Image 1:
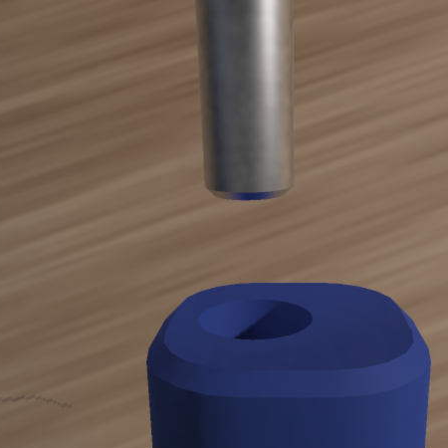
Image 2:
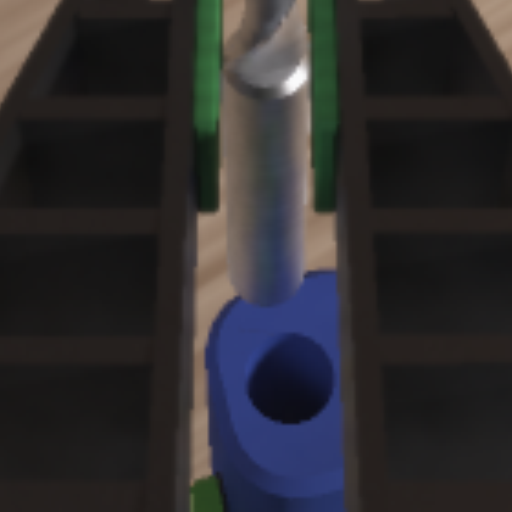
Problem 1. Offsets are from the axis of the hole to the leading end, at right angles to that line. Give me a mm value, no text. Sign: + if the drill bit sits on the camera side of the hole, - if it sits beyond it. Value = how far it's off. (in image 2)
-7.0
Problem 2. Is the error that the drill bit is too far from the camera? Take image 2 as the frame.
Yes
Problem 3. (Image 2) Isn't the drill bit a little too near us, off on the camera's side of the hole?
No
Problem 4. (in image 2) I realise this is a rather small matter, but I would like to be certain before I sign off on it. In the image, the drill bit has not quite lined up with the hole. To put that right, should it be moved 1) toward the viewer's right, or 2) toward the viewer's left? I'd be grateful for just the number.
1
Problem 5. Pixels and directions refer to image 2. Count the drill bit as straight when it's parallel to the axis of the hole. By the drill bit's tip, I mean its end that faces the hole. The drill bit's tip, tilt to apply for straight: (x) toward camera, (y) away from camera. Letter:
x
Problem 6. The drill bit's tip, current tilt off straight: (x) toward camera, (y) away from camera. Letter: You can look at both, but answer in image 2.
y
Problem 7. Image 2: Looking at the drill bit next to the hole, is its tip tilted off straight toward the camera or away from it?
Its tip is tilted off away from the camera.
